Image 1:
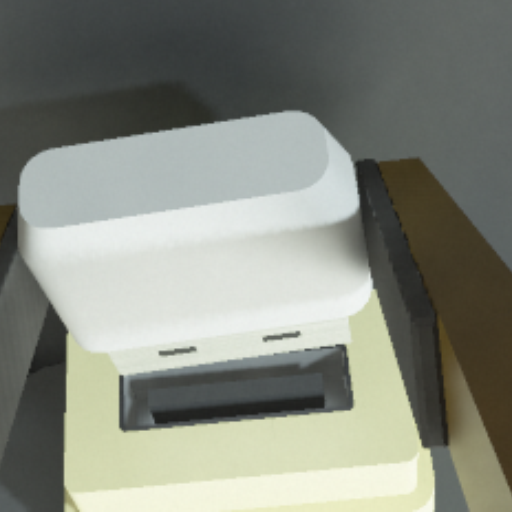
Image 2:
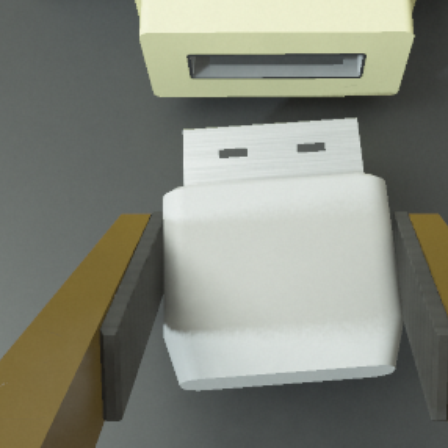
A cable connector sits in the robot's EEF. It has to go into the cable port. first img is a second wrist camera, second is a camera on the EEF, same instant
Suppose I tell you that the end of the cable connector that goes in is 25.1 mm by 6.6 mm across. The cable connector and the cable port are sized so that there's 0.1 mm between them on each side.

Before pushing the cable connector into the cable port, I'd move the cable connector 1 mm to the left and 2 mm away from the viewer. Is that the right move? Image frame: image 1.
Not yet. That move goes the wrong way. Swing the cable connector's rear end 3 deg to the right, pivoting on its leading end. Shift the cable connector 1 mm to the left and 2 mm toward the viewer. Then slide it straight in.
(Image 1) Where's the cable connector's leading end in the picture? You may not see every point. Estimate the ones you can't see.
(233, 330)
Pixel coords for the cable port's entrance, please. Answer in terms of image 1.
(234, 386)
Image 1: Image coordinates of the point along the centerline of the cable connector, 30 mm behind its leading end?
(181, 195)
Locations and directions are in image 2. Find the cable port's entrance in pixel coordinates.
(276, 66)
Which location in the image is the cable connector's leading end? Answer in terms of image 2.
(270, 132)
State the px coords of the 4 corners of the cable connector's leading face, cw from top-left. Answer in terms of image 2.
(182, 128), (357, 117), (354, 136), (187, 147)
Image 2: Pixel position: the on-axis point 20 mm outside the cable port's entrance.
(278, 192)
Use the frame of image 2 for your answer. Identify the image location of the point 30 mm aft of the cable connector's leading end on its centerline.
(285, 340)
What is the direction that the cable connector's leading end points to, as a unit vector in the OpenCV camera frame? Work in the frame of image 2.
[-0.07, -0.87, 0.49]
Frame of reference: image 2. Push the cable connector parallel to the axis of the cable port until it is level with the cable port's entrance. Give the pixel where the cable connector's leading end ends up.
(270, 72)
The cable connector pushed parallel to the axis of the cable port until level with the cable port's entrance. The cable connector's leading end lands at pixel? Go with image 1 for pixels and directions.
(241, 368)
